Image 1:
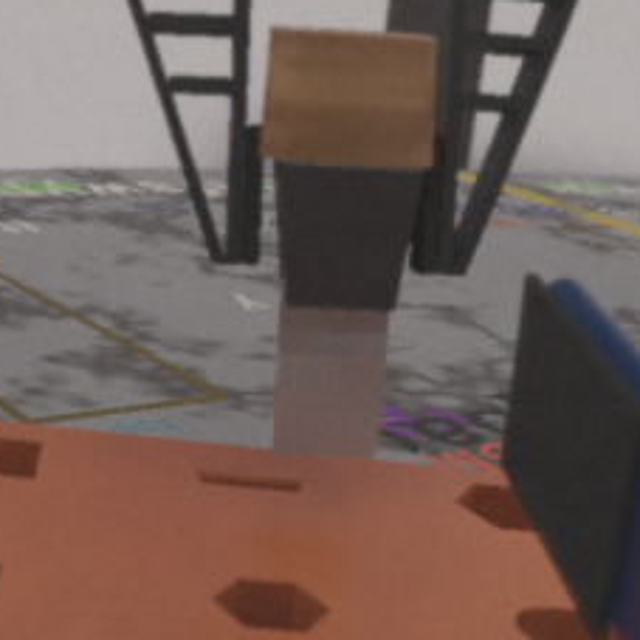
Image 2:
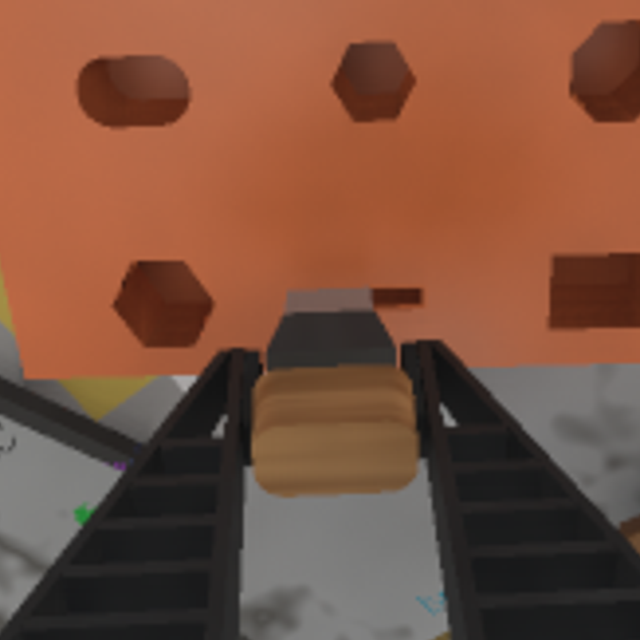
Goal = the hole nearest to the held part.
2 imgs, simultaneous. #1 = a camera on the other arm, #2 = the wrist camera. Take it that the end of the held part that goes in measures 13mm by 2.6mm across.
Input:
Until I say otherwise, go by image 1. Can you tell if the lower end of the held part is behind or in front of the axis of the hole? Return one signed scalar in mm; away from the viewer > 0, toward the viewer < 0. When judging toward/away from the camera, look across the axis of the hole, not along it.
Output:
-1.7
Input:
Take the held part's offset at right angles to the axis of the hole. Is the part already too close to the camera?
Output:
Yes
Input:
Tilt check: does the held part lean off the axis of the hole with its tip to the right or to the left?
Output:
Right
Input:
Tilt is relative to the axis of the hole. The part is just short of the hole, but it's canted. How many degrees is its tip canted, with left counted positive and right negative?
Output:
-4°
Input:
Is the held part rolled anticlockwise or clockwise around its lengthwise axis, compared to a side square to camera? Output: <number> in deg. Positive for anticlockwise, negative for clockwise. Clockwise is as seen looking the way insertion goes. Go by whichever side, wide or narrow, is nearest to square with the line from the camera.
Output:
8
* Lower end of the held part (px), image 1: (322, 453)
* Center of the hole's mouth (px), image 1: (251, 481)
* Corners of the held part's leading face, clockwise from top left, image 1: (272, 447), (370, 451), (372, 458), (273, 454)
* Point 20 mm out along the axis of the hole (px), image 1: (272, 332)
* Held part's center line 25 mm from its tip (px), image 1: (338, 257)
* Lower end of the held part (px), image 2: (328, 296)
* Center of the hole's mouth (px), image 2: (380, 298)
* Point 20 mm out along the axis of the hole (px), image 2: (379, 348)
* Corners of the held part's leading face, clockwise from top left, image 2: (288, 290), (367, 287), (368, 302), (289, 305)
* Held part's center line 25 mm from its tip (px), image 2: (331, 363)
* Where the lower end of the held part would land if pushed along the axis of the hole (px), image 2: (330, 282)
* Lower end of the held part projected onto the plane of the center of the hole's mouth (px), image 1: (315, 497)
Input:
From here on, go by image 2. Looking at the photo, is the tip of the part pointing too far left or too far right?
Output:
It's pointing too far left.
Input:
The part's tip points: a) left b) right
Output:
a
